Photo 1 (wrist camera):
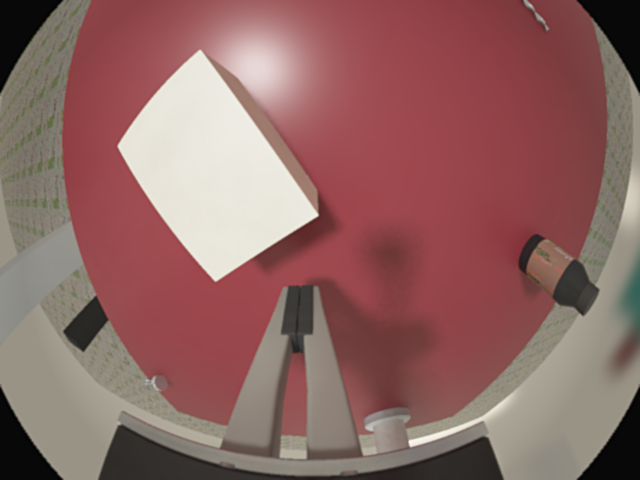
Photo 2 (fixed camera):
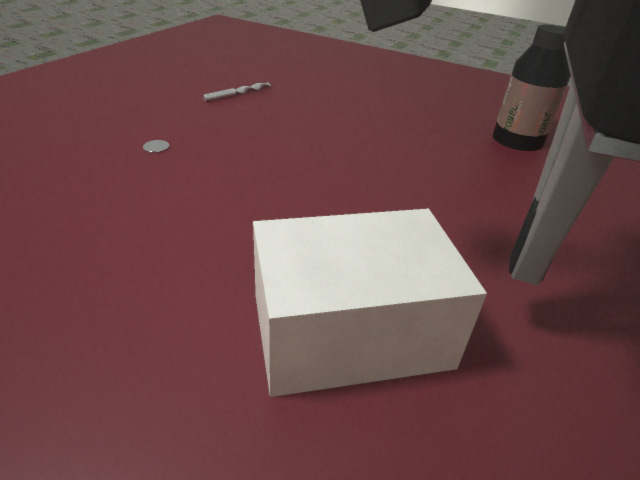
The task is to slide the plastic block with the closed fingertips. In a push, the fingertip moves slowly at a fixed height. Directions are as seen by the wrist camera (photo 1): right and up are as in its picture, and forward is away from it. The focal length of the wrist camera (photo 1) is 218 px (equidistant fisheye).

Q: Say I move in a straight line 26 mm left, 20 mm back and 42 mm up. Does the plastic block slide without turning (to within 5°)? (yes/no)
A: yes

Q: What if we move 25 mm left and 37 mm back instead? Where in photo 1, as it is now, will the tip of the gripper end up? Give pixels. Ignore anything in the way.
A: (239, 313)

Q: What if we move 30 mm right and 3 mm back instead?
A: (352, 296)

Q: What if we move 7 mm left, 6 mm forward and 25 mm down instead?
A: (292, 329)
